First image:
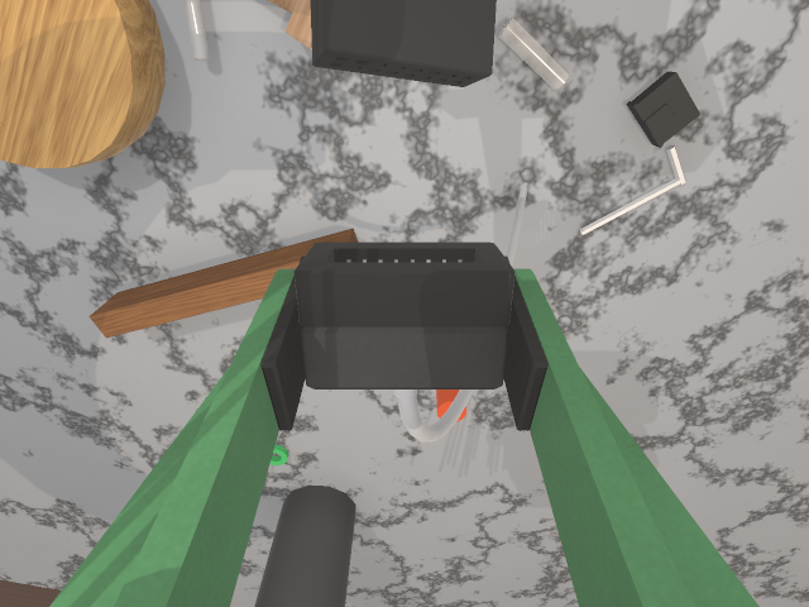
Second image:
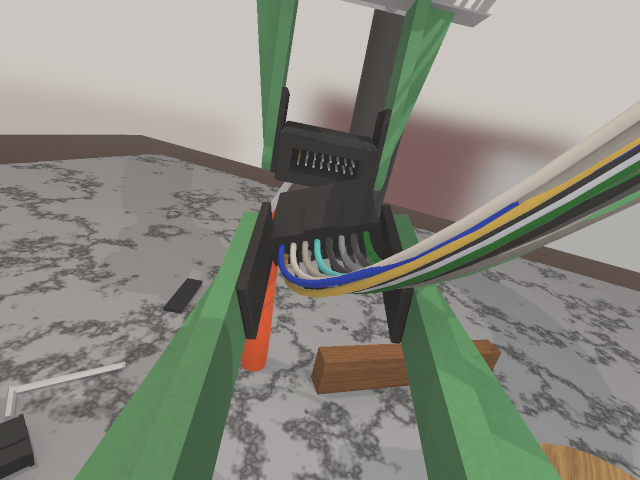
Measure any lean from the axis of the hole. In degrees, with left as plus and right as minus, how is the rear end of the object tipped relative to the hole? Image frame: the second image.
+3°

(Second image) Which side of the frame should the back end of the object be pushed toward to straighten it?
Right

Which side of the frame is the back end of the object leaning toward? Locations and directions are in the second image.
Left

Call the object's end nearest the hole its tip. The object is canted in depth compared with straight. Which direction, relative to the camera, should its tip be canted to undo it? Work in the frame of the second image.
Away from the camera

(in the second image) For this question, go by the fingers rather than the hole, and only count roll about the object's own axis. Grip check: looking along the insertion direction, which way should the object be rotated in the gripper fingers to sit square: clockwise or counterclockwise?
Clockwise

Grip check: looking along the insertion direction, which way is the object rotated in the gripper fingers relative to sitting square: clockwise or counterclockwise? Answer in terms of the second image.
Counterclockwise

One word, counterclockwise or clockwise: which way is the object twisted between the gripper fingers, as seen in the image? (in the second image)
counterclockwise

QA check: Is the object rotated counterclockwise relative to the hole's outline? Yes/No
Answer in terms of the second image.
Yes
